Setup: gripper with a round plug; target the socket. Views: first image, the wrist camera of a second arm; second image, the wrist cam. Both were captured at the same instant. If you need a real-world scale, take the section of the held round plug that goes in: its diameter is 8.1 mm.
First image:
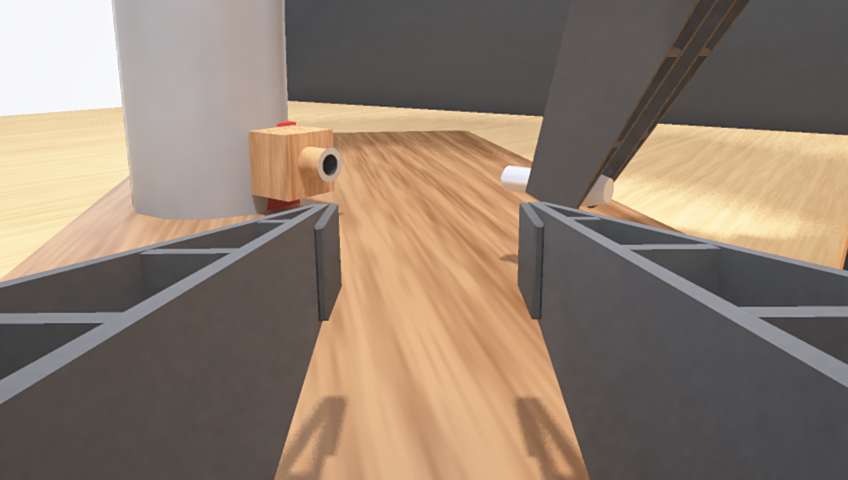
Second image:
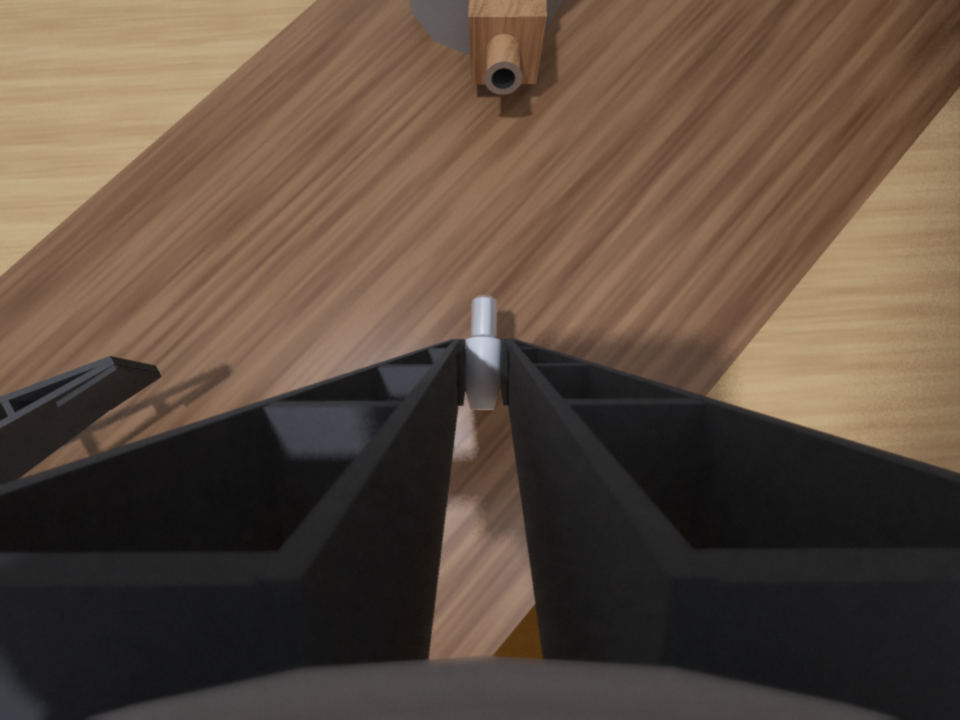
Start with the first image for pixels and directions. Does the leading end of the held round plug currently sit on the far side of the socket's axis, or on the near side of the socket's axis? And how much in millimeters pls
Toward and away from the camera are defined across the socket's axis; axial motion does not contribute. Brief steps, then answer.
The first image: tip at (505, 177), socket at (330, 164)
The second image: tip at (484, 298), socket at (503, 78)
Let g be the gap along the axis, d the offset away from the first image's camera, and s the offset downward in the first image
s ≈ -3.9 mm
In the first image it looks 55.9 mm out along the axis: 0.72 g + 0.7 d + 0.01 s = 55.9
In the second image it looks -6.6 mm across the axis (right is positive): 0.96 d - 0.28 s = -6.6
Solving: g = 85.5 mm, d = -8.0 mm
So: 8.0 mm to the near side

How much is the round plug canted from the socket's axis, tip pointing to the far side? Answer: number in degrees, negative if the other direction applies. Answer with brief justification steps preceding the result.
Tip at (505, 177)
30 mm back along its center line: (592, 188)
If it were straight, that would be at (593, 189)
The difference has a component of 1.1 px to the near side
At about 1.32 px/mm, that's 1.1 / 1.32 = 0.8 mm
Its tail end leans asin(0.8 / 30) = 2° that way, so its tip points to the far side
So: 2
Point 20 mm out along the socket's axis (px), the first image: (367, 170)
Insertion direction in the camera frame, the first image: [-0.80, -0.17, 0.58]
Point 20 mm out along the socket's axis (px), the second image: (503, 127)
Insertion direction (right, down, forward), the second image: [0.00, -0.99, 0.16]
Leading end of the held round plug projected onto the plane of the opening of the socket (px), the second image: (484, 65)
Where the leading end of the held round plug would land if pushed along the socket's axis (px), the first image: (317, 153)
